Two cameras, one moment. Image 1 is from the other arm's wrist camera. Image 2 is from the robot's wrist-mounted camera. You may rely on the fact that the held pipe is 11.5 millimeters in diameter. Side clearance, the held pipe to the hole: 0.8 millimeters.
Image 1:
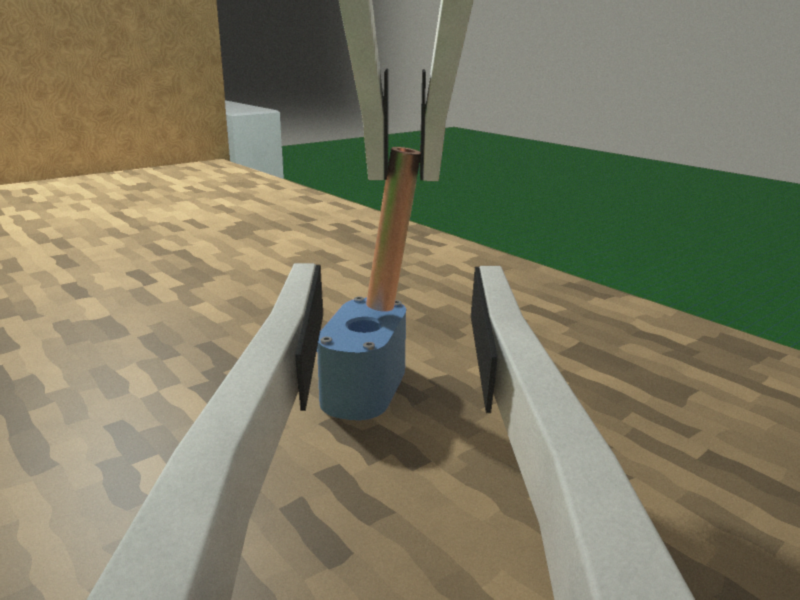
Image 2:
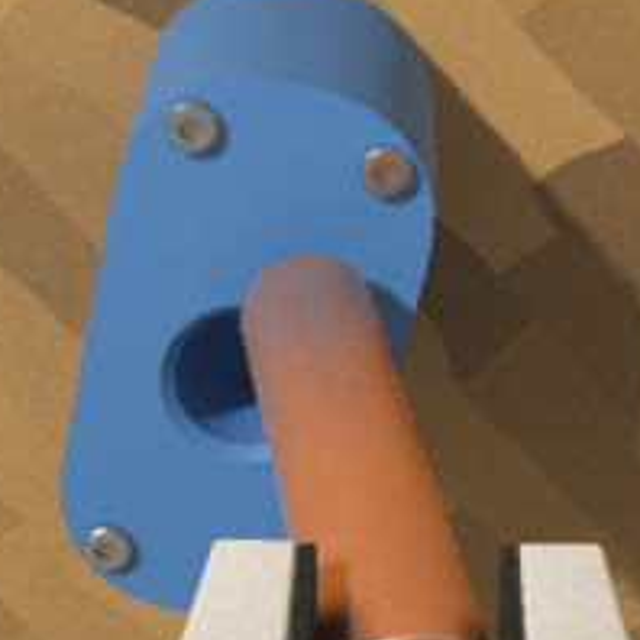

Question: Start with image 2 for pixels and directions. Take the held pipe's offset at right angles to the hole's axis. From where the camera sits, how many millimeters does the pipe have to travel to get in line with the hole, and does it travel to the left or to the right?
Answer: 4.6 mm, to the left
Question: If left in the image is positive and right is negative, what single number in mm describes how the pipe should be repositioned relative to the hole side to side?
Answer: +4.6 mm
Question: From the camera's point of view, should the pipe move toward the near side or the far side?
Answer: Toward the far side.
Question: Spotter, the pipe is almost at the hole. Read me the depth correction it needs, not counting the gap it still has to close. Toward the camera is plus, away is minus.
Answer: -9.3 mm
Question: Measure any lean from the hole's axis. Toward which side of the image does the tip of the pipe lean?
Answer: Left
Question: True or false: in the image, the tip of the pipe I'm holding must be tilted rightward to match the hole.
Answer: True
